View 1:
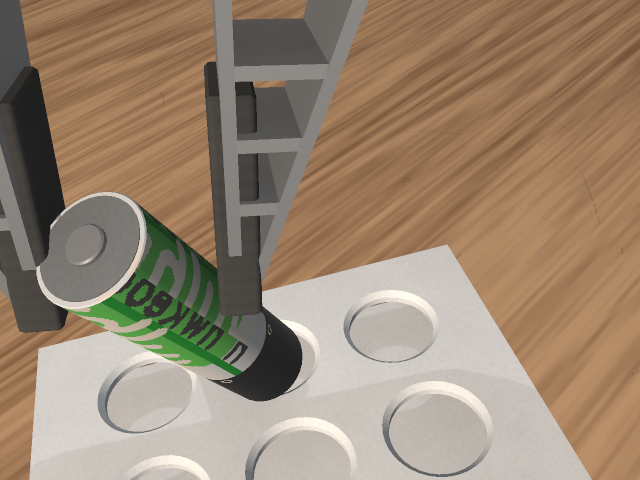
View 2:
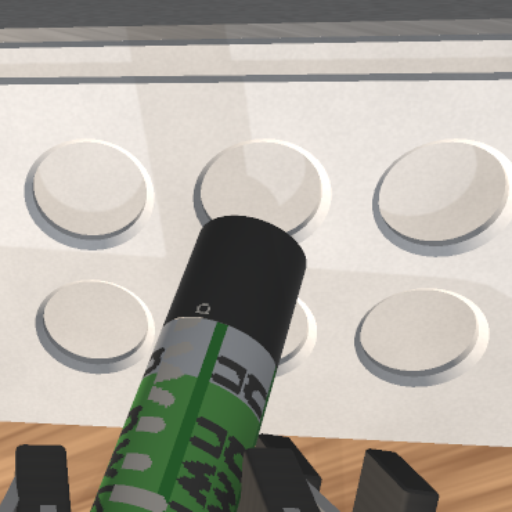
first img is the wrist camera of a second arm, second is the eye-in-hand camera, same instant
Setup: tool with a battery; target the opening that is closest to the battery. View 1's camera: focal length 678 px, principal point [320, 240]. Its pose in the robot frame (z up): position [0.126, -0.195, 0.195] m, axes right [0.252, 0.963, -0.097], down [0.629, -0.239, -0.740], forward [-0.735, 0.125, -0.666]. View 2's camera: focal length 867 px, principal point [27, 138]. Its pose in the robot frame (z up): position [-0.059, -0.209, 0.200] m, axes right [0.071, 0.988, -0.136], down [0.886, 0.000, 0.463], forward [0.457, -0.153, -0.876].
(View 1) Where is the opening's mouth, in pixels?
[271, 356]
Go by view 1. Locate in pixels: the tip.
[264, 360]
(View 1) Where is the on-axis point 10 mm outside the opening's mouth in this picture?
[265, 329]
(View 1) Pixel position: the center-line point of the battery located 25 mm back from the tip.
[214, 328]
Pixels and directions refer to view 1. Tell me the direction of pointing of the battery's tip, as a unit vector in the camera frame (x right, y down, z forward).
[0.32, 0.40, 0.86]
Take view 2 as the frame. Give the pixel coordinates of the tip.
[251, 250]
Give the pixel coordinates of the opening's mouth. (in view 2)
[261, 198]
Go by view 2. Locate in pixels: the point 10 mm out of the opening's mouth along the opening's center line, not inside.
[267, 230]
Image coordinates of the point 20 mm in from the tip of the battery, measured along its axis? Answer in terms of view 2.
[218, 348]
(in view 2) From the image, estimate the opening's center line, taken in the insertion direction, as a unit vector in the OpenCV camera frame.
[0.14, -0.46, 0.88]
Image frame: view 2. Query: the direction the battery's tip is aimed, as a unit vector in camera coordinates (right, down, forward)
[0.41, -0.68, 0.60]
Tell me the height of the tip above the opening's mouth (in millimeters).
6.7
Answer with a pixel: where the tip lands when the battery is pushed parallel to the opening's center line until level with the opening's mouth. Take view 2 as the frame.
[248, 228]
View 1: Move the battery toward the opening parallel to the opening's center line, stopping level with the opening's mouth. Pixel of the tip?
[269, 378]
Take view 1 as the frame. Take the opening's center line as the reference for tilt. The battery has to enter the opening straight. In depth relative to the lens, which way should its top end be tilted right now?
Away from the lens
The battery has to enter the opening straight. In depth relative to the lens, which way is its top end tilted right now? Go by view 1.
Toward the lens
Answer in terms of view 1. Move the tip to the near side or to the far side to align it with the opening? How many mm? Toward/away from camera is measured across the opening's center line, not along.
6.3 mm to the far side
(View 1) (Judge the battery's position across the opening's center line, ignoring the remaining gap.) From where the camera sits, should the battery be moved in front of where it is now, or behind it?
behind
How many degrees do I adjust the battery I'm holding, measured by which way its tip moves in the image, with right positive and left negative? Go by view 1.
-18°
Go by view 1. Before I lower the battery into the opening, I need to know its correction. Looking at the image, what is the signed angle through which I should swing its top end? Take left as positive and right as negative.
-18°
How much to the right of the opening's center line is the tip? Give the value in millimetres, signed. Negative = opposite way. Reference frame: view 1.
-1.8
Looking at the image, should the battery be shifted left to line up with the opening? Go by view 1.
No
